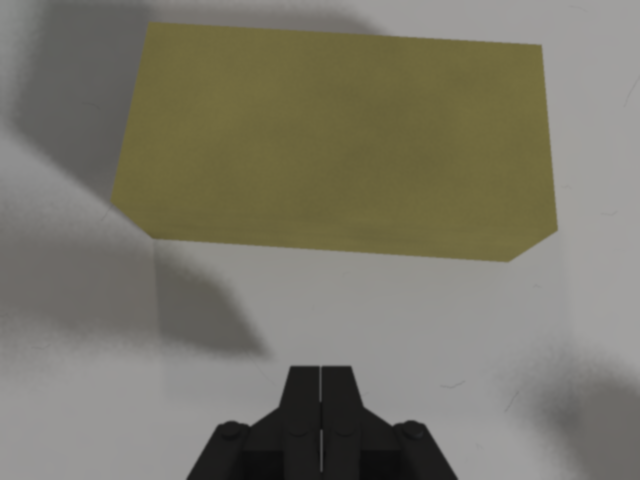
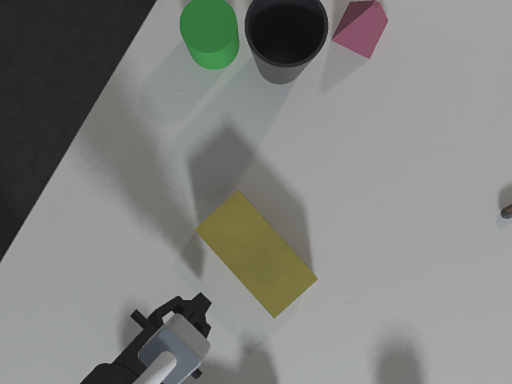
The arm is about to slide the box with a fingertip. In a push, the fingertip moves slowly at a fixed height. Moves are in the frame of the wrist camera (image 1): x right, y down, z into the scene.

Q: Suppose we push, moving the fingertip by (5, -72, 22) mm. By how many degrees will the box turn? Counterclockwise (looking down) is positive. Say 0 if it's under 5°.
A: 0

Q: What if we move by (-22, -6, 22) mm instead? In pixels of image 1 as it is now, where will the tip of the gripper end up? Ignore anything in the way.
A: (254, 352)

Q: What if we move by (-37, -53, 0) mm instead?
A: (191, 204)

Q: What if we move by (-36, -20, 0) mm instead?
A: (193, 321)
